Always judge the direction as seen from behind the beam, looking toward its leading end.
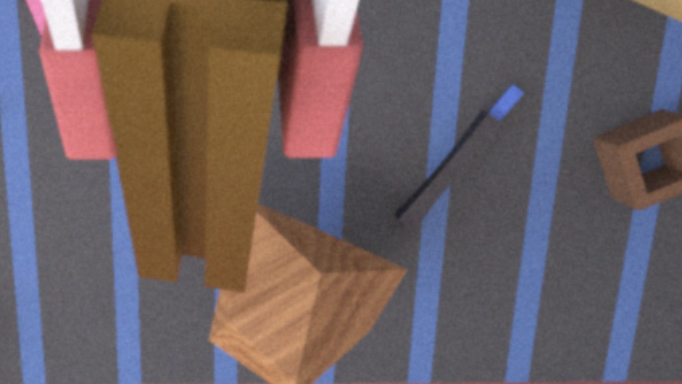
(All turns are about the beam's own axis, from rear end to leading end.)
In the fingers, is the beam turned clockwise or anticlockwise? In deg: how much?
9.0 degrees clockwise
